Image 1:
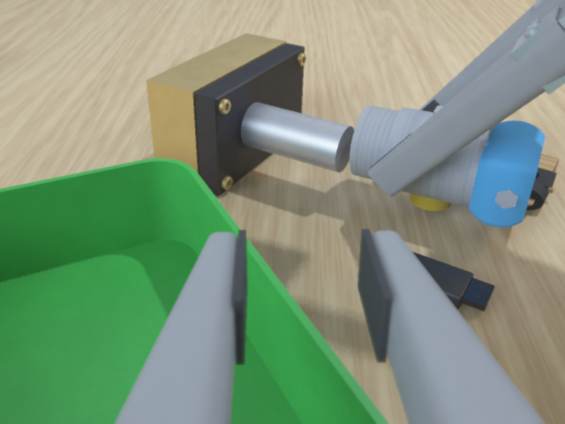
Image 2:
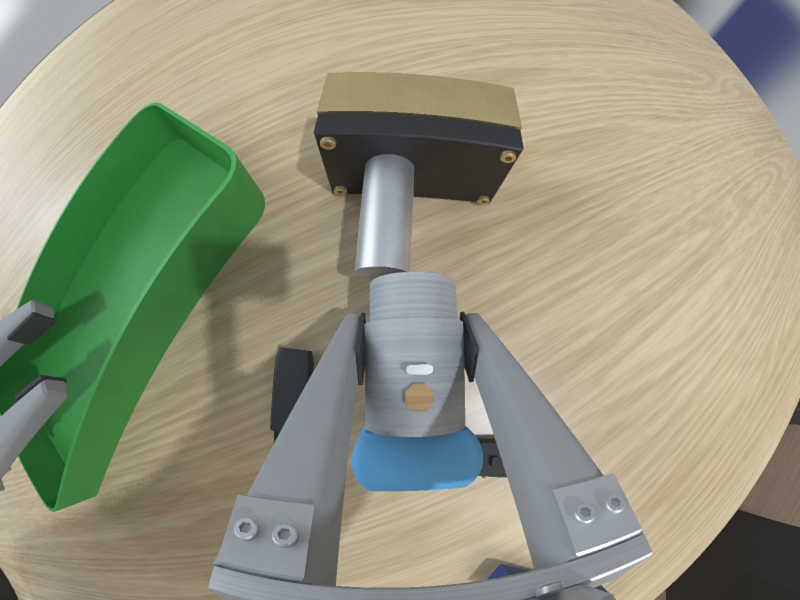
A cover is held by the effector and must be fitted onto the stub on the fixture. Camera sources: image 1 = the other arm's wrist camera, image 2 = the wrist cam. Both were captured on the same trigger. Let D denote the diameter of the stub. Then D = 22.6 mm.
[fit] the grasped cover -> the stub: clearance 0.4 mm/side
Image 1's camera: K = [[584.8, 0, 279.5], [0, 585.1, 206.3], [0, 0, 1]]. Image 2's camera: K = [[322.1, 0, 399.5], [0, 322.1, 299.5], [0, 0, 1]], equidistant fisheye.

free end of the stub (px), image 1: (345, 149)
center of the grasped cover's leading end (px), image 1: (361, 140)
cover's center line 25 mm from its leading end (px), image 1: (412, 151)
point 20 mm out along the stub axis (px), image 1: (385, 160)
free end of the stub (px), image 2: (382, 274)
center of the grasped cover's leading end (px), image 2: (412, 283)
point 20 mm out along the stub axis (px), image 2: (379, 323)
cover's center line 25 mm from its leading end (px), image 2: (414, 345)
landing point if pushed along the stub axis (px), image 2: (413, 275)
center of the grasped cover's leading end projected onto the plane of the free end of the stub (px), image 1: (355, 138)
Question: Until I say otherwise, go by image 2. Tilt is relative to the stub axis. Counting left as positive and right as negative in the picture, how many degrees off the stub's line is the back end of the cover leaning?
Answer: -4°
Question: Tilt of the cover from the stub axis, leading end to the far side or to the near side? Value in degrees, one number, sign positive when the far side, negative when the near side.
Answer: 1
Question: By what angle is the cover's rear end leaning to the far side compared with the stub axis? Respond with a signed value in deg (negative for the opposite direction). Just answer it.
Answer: -1
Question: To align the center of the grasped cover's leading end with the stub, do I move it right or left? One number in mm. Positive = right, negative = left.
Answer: -12.6
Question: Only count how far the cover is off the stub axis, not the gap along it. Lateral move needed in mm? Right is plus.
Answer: -12.6 mm
